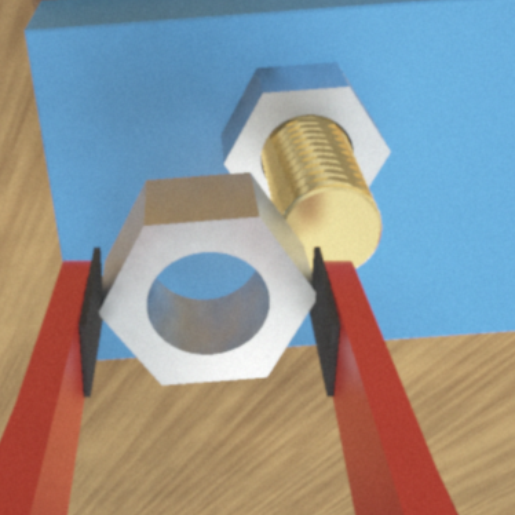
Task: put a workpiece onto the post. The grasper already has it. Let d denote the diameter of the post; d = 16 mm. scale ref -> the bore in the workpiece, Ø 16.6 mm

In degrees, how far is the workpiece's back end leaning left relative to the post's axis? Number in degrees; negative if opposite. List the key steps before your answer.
Leading end at [204, 252]
10 mm back along its center line: [207, 290]
If it were straight, that would be at [206, 290]
The difference has a component of 1.1 px right
At about 7.24 px/mm, that's 1.1 / 7.24 = 0.2 mm
Its back end leans asin(0.2 / 10) = 1° that way, so its leading end points left
Answer: -1
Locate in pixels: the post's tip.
[331, 233]
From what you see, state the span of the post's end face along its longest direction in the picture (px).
98 px
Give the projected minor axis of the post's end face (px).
83 px
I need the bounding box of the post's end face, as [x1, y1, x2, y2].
[283, 190, 379, 274]
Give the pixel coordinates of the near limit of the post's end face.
[325, 191]
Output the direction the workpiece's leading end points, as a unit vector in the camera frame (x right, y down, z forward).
[-0.04, -0.44, 0.90]
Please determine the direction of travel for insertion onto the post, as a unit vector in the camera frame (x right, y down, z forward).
[-0.02, -0.44, 0.90]
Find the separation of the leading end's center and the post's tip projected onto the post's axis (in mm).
1.5 mm
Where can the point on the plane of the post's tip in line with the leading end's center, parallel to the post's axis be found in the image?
[204, 247]
